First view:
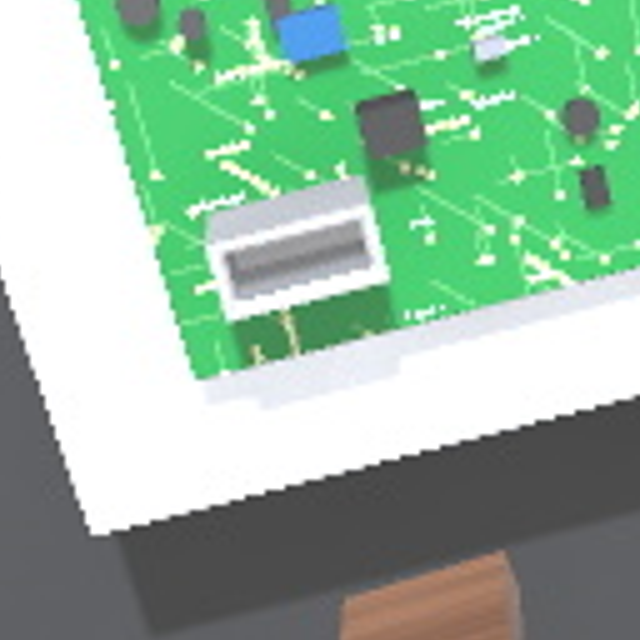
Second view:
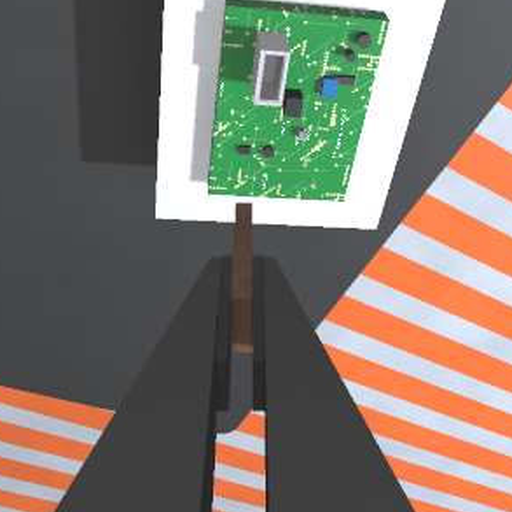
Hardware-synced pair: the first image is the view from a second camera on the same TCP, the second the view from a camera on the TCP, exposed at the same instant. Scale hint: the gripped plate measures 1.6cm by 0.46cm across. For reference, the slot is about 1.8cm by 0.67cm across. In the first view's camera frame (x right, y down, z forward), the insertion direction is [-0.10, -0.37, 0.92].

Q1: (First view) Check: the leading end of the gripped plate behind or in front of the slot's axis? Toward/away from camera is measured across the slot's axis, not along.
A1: behind
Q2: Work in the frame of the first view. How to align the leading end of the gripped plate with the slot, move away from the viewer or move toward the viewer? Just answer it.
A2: toward
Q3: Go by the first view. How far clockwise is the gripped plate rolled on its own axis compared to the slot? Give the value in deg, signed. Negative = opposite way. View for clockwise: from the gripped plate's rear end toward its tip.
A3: -7
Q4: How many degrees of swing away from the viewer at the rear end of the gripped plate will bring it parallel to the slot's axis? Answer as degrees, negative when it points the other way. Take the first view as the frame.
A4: -5
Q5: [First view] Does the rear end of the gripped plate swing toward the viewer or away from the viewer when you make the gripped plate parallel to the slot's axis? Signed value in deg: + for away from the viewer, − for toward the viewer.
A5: -5
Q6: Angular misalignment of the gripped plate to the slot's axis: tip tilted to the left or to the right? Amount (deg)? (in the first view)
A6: right, 6°
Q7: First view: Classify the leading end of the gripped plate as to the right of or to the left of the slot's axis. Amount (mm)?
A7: right, 9 mm
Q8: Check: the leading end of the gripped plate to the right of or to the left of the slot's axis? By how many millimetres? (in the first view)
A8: right, 9 mm
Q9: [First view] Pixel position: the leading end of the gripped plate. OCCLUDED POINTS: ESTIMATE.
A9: [431, 593]
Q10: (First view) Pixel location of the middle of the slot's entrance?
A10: [298, 263]
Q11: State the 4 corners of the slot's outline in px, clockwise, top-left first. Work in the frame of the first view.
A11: [224, 257], [359, 222], [372, 270], [238, 304]
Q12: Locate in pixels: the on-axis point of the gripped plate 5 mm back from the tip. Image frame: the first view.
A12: [431, 622]
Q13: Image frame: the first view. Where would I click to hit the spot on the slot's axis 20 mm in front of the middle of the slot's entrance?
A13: [302, 310]
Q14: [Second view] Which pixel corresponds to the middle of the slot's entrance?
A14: [271, 79]
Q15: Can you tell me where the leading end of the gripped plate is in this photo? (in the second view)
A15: [244, 227]
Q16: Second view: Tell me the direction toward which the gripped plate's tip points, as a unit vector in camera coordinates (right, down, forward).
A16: [0.00, -0.47, 0.88]
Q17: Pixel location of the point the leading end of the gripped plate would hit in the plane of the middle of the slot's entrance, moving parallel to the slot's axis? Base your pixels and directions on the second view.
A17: [233, 94]
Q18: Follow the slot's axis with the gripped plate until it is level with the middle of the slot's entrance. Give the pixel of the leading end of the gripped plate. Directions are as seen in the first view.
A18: [378, 341]
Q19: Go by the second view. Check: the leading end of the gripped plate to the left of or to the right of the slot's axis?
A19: left
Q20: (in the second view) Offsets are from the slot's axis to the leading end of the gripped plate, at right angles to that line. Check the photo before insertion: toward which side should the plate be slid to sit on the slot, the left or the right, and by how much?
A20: The right, 14 mm
